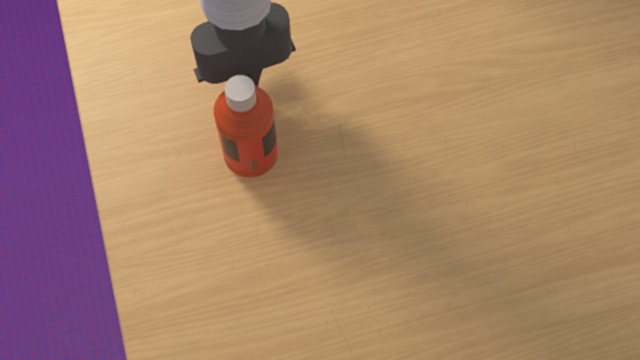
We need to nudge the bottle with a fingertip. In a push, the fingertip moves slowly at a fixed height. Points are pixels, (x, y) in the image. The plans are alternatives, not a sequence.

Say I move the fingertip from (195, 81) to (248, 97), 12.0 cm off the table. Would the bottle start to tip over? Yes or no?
Yes

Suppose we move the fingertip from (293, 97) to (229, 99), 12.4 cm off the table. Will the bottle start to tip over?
Yes
